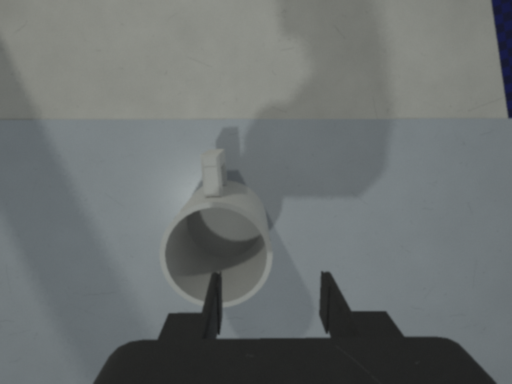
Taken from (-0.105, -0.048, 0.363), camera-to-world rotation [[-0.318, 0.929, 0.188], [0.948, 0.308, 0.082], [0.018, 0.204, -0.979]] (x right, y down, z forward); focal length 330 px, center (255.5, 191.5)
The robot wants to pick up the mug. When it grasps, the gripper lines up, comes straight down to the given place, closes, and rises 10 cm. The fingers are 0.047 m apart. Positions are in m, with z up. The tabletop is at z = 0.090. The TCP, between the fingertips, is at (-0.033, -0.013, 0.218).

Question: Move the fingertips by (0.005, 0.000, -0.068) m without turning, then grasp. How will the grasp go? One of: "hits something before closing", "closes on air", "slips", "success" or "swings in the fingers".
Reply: success

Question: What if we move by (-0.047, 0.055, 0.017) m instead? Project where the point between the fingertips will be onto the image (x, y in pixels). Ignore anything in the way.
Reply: (434, 253)

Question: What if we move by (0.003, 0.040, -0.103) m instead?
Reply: (308, 245)

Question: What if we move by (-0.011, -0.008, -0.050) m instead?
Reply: (259, 233)

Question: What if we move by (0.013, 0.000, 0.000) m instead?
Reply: (262, 317)
